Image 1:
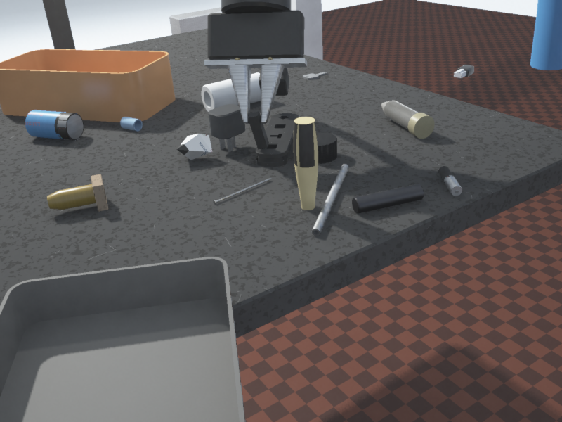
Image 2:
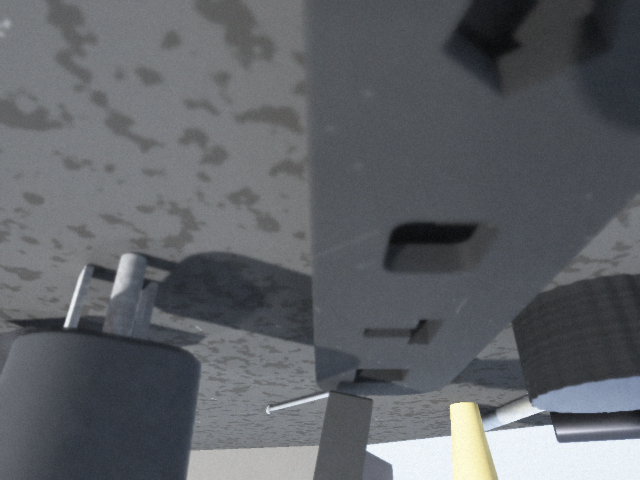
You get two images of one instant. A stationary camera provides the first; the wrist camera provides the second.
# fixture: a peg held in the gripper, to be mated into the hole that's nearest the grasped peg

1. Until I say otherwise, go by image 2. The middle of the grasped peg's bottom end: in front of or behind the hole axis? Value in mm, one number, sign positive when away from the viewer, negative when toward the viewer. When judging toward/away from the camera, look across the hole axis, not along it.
7
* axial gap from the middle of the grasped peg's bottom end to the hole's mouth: 3 mm
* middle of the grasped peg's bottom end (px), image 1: [263, 146]
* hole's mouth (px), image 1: [271, 146]
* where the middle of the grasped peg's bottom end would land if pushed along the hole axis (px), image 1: [263, 149]
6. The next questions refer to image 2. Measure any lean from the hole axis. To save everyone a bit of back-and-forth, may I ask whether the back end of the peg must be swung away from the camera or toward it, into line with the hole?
Toward
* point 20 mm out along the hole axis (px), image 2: [387, 471]
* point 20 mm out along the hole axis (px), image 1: [270, 128]
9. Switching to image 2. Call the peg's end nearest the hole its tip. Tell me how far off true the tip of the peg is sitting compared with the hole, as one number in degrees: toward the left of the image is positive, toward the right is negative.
-12°
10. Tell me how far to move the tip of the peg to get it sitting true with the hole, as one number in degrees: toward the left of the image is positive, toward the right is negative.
12°
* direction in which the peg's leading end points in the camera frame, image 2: [0.20, -0.88, 0.43]
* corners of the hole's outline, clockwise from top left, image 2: [357, 369], [411, 369], [402, 382], [353, 382]
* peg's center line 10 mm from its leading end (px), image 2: [343, 440]
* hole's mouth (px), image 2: [380, 376]
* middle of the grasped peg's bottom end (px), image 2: [350, 397]
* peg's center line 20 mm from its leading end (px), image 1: [258, 129]
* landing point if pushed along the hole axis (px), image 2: [349, 384]
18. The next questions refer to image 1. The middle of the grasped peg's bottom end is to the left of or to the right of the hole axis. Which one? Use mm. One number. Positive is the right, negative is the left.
-8
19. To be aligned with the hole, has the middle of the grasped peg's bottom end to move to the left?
no
